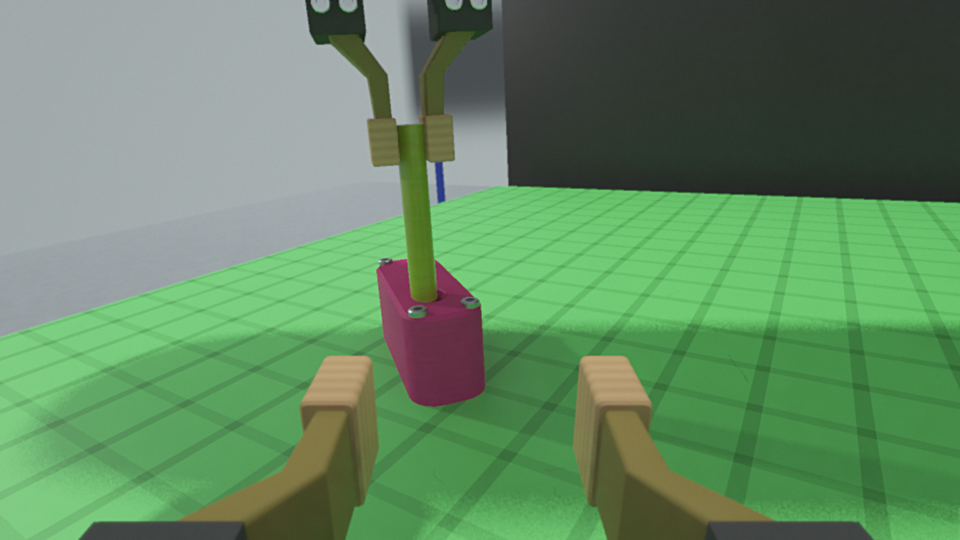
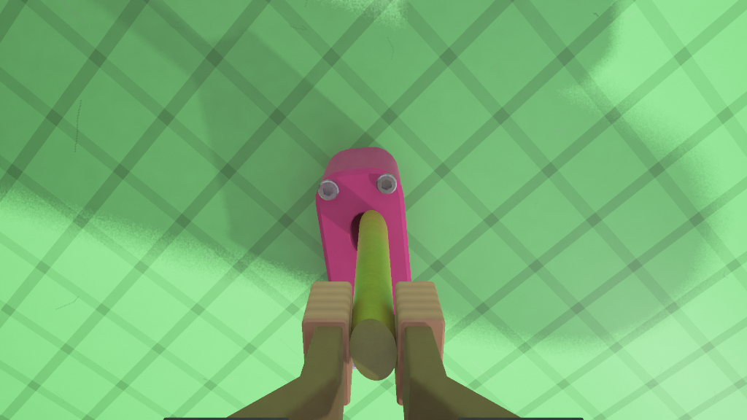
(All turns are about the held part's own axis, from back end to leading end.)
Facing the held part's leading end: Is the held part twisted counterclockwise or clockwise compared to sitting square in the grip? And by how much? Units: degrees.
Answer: clockwise, 8 degrees
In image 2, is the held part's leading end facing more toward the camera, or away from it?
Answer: away
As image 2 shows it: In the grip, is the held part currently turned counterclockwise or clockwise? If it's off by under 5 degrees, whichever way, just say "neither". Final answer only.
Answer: counterclockwise
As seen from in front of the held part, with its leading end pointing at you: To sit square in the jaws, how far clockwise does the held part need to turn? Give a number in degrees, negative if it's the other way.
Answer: -8
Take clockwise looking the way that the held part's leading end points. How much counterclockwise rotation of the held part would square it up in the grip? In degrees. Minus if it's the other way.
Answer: -8
